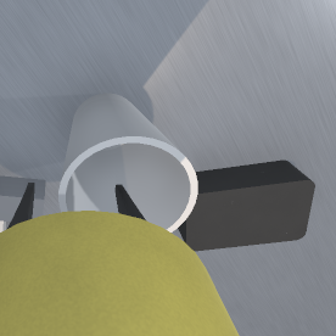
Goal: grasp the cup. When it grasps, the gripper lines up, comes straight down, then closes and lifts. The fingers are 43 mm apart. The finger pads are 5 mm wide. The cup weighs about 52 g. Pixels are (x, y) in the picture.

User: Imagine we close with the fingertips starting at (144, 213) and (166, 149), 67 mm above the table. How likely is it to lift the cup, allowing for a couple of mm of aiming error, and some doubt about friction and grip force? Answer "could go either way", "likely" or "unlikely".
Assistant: unlikely
